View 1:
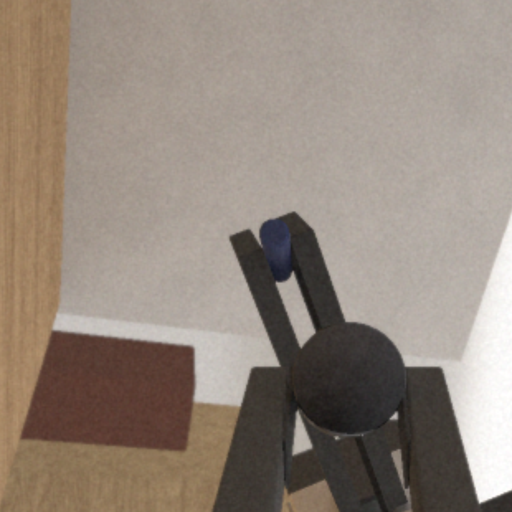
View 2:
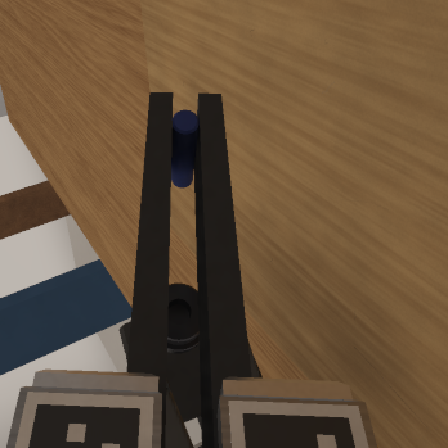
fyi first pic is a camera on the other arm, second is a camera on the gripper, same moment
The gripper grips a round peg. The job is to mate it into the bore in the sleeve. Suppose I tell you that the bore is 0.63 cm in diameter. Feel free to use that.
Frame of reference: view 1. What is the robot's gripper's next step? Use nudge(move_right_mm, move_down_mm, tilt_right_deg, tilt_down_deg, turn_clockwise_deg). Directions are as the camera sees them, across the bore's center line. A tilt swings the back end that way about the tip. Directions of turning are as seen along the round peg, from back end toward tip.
nudge(12.8, 30.8, 0, 1, 0)
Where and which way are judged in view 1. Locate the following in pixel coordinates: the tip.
[274, 232]
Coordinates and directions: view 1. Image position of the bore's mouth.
[342, 391]
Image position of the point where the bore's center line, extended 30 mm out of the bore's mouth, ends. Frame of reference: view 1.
[336, 402]
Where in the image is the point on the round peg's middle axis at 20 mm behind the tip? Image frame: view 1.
[277, 257]
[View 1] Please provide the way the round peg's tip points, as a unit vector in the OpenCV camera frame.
[0.05, -0.03, -1.00]
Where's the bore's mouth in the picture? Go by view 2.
[178, 311]
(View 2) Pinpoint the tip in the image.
[182, 178]
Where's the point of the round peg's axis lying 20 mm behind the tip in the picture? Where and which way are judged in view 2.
[183, 147]
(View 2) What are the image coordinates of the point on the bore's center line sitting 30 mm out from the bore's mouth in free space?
[181, 292]
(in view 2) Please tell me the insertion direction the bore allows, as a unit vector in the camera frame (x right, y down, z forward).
[0.03, 0.42, 0.91]
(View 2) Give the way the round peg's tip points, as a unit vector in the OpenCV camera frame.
[0.03, 0.44, 0.90]
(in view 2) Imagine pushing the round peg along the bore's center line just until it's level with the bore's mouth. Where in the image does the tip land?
[181, 186]
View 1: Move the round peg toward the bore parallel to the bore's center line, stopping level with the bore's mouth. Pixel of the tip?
[272, 223]
